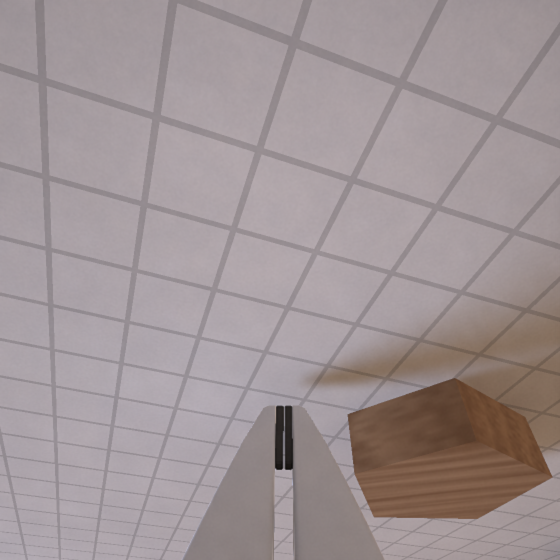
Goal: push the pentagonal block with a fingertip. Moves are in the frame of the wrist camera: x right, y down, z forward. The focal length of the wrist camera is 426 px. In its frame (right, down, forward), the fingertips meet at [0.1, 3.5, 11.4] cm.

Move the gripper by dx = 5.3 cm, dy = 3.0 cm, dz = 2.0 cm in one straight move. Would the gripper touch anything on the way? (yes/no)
yes

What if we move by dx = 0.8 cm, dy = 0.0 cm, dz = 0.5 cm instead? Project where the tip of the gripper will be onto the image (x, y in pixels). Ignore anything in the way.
[313, 403]
